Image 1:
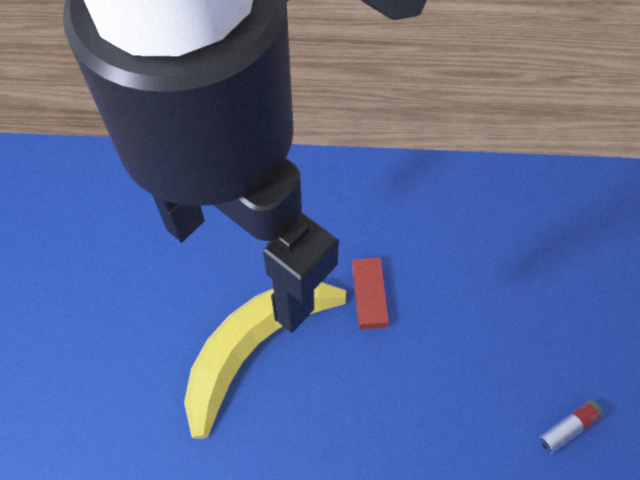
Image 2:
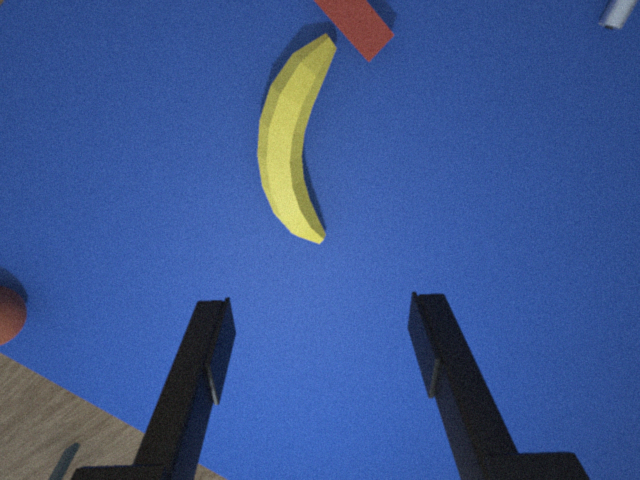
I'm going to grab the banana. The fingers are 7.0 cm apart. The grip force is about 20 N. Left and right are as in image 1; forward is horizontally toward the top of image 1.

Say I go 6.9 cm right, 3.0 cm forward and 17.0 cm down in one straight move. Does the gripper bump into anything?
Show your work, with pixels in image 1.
Path of the gripper's tip: (238, 269) to (351, 328)
Height above the table: 17.9 cm to 0.8 cm
After 16.5 cm, a finger hits the banana at (290, 294).
Answer: Yes.
